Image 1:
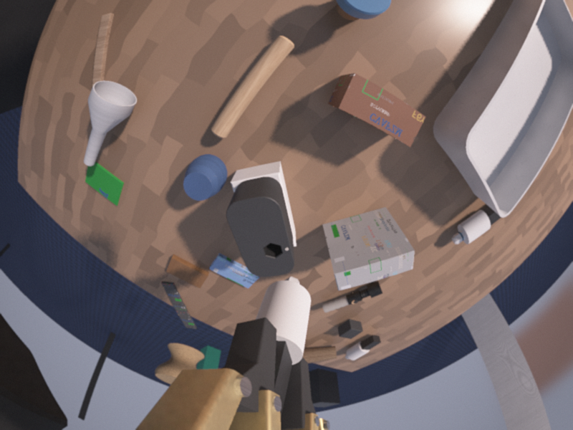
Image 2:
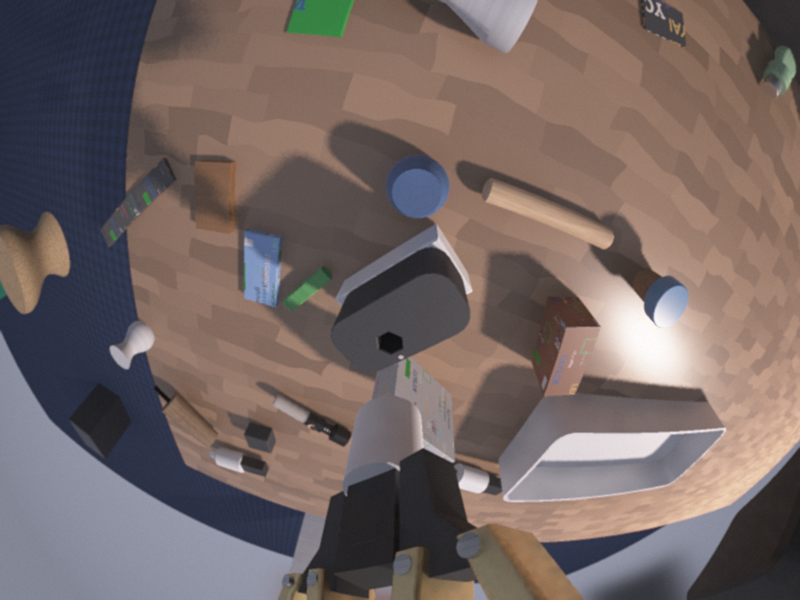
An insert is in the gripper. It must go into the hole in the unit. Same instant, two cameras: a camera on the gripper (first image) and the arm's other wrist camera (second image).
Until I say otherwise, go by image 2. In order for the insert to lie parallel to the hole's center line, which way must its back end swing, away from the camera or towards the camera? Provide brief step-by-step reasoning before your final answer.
If it were straight, the insert would be seen about 48° from end-on
It's seen about 35° from end-on
Its back end leans 48 - 35 = 13° towards the camera, so its tip points away from the camera
=> Away

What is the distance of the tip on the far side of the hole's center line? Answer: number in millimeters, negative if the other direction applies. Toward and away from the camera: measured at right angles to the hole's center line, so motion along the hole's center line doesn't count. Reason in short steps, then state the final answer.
Image 2: tip at (389, 400), hole at (389, 343)
Image 1: tip at (292, 281), hole at (272, 250)
Let g be the gap along the axis, d the offset away from image 2's camera, and s the offset to the right in image 2
s ≈ 3.2 mm
In image 2 it looks 21.7 mm out along the axis: 0.62 g + 0.79 d - 0.02 s = 21.7
In image 1 it looks 11.0 mm across the axis (right is positive): 0.9 d + 0.43 s = 11.0
Solving: g = 21.5 mm, d = 10.7 mm
=> 10.7
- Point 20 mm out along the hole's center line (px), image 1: (271, 276)
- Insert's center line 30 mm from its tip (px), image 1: (281, 326)
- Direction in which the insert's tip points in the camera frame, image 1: [0.19, -0.40, 0.90]
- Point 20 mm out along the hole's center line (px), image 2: (384, 376)
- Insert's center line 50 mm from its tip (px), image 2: (382, 508)
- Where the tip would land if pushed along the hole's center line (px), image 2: (394, 363)
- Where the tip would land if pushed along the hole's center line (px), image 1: (291, 254)

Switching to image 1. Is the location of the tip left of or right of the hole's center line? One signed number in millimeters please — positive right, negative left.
10.9

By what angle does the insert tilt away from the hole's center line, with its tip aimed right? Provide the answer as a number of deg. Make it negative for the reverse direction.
10

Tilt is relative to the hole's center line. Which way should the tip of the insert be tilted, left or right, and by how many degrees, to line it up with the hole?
Left, 10 degrees

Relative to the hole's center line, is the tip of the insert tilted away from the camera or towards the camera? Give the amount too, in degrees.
Away, 8°

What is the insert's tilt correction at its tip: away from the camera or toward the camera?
The tip needs 8° toward the camera.
